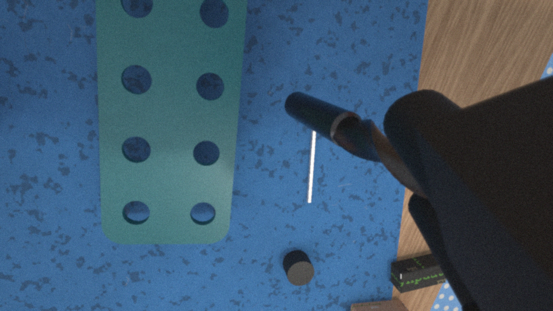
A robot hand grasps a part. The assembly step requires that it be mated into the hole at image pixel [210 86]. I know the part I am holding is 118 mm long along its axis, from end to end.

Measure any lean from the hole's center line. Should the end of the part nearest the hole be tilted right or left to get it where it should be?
right

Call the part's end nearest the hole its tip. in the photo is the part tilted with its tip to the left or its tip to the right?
left

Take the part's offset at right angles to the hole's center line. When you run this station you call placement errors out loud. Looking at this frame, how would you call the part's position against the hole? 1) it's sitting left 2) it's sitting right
2

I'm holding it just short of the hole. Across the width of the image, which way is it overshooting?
To the right.

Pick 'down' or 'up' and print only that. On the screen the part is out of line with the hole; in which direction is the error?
down

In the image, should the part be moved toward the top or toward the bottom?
Top

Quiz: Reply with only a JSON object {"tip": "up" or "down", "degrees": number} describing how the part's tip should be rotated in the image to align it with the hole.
{"tip": "down", "degrees": 3}

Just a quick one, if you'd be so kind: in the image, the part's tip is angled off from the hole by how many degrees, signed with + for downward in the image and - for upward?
-3°
